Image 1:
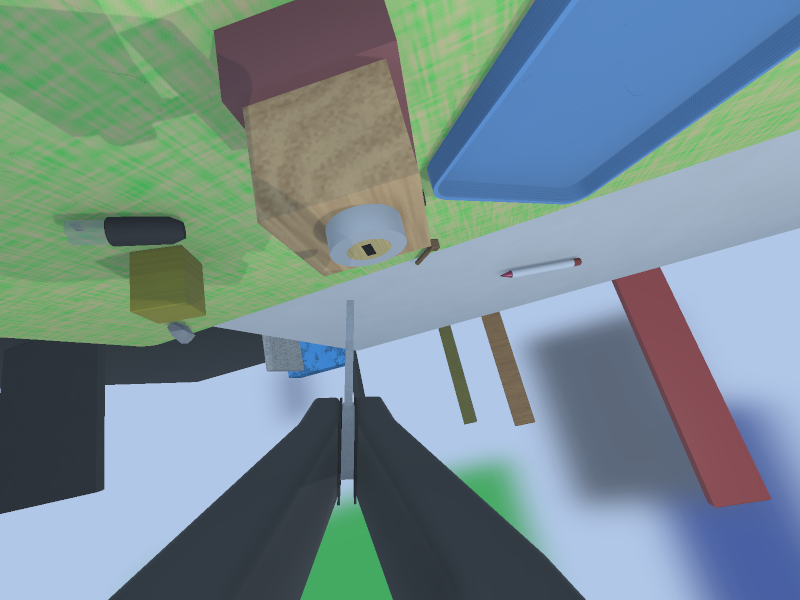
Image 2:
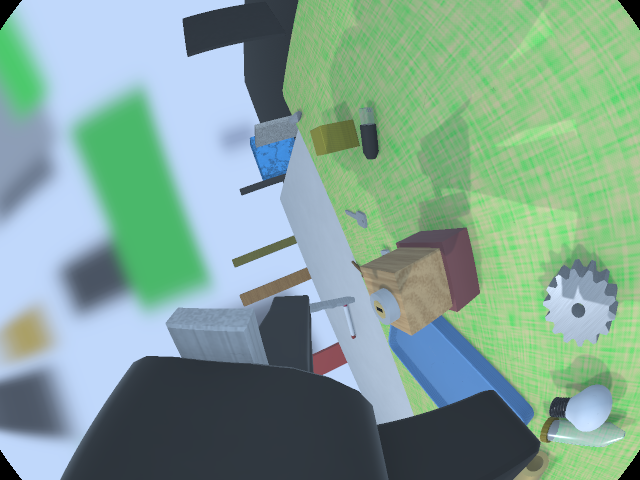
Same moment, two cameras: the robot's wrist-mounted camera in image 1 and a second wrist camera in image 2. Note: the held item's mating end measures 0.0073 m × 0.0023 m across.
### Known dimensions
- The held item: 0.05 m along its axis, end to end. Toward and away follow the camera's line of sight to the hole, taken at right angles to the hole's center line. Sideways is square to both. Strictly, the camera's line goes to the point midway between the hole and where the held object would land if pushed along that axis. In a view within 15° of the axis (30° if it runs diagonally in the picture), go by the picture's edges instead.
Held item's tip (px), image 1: (350, 300)
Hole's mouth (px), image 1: (369, 249)
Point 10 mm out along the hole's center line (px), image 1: (376, 281)
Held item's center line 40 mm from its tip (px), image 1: (347, 435)
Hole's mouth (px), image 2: (379, 309)
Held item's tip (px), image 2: (354, 299)
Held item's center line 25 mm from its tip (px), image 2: (316, 307)
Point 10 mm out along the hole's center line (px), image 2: (366, 316)
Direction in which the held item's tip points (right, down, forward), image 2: [0.97, -0.13, 0.21]
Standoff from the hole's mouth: 0.011 m
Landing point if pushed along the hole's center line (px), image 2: (368, 292)
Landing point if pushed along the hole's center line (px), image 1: (344, 269)

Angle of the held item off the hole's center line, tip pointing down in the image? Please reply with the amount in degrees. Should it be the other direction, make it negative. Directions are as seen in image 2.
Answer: +14

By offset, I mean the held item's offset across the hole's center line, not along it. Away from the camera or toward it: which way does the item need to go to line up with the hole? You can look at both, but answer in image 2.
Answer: toward

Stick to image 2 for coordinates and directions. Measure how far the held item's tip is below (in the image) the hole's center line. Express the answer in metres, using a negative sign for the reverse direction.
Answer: -0.013

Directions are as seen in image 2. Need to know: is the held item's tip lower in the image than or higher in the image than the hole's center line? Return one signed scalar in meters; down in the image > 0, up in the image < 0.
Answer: -0.013

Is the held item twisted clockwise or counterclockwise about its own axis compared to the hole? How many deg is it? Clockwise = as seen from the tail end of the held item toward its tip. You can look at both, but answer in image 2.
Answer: Clockwise, 17°

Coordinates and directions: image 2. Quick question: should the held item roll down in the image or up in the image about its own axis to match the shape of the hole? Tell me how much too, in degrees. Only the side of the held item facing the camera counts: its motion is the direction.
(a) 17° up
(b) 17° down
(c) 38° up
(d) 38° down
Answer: a
